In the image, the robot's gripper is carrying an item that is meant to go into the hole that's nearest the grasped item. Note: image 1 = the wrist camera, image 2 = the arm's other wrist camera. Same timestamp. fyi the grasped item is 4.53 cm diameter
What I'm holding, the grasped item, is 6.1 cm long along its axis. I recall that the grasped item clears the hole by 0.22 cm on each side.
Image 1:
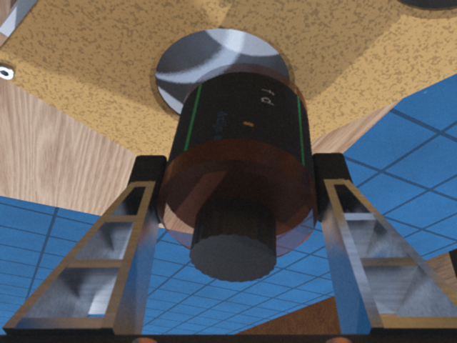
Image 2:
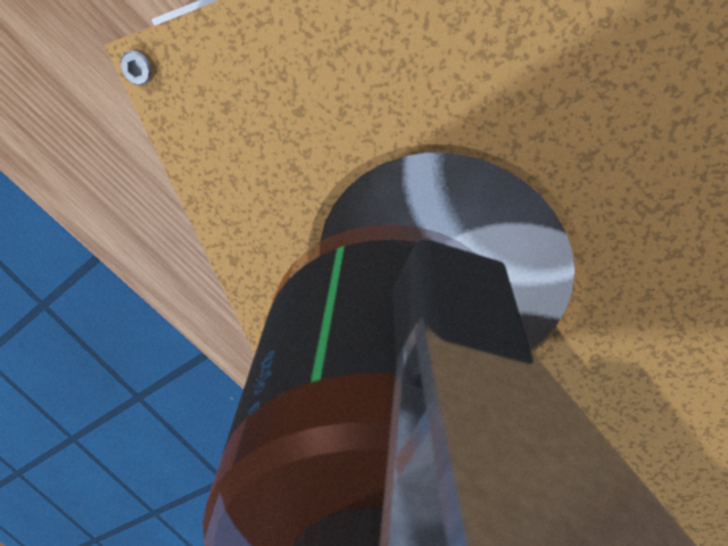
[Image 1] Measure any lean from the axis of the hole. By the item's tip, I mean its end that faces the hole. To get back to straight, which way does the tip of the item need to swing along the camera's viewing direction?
Toward the camera
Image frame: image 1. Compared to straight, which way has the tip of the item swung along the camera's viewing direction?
Away from the camera
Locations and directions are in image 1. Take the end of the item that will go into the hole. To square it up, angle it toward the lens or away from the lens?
Toward the lens
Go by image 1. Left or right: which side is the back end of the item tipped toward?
Left
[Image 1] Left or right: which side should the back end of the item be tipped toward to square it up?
Right
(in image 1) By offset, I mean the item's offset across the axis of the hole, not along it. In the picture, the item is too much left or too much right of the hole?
Too much right
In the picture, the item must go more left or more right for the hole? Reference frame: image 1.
More left
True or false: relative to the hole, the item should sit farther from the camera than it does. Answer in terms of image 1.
False
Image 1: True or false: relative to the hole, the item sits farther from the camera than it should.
True
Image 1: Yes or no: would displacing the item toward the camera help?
Yes
